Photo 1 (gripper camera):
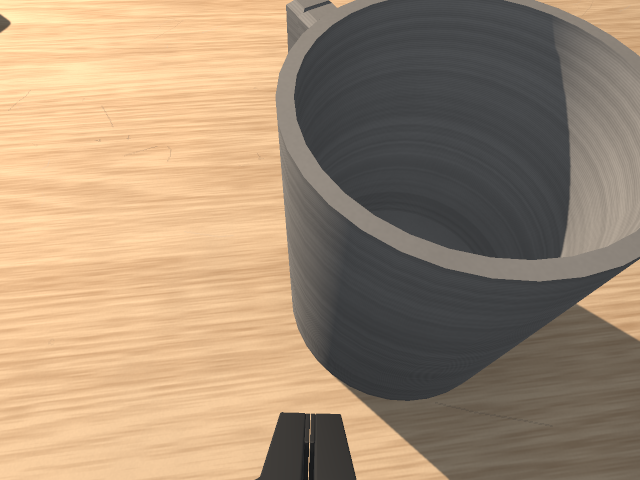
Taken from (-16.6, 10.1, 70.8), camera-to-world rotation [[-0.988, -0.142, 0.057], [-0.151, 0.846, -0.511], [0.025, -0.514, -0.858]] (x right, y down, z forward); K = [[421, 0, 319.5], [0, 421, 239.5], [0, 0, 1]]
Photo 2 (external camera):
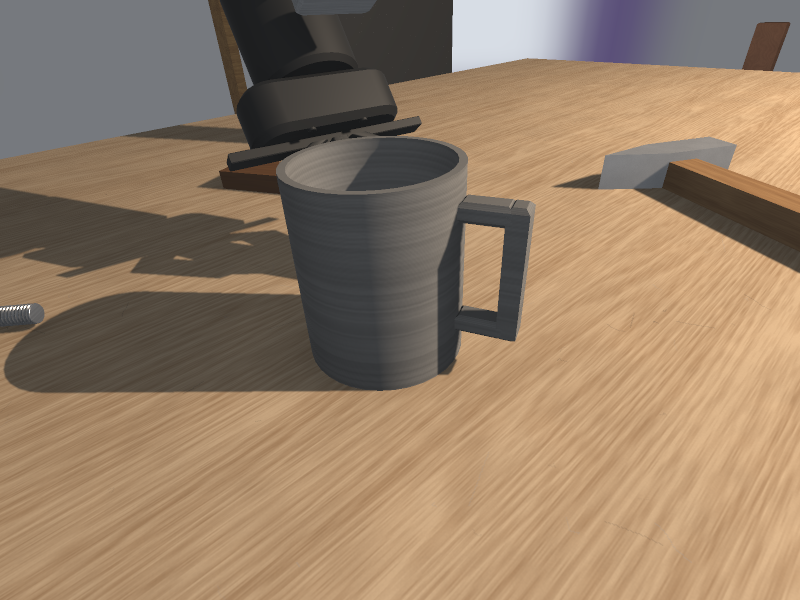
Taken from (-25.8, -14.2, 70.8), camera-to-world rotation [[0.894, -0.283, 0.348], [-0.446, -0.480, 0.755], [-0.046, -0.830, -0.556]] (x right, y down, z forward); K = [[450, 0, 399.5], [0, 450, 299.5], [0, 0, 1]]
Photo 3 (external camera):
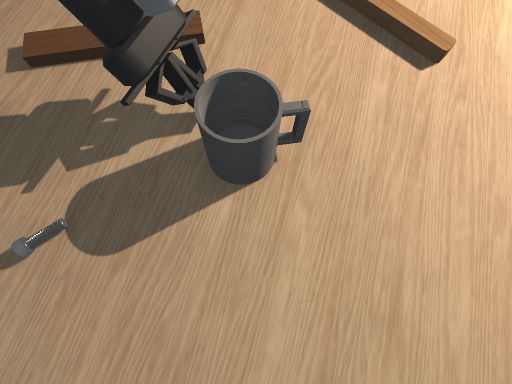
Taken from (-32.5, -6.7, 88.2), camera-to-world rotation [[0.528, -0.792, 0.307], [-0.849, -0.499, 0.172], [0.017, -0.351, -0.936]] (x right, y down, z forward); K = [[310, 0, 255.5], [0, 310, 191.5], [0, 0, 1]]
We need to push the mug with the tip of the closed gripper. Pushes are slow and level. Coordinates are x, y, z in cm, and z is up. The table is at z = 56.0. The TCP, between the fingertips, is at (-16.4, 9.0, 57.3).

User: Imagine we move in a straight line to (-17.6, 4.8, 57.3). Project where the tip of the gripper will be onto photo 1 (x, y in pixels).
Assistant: (365, 316)

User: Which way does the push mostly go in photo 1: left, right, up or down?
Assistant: up

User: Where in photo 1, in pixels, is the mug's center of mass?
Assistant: (405, 224)

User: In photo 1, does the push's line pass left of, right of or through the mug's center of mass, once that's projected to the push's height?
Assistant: Through it

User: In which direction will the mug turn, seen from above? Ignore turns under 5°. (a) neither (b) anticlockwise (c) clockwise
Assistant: a

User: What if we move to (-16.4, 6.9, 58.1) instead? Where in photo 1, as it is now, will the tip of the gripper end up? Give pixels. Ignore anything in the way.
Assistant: (320, 368)

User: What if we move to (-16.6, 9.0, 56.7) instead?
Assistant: (314, 450)

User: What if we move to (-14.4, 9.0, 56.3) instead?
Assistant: (243, 438)
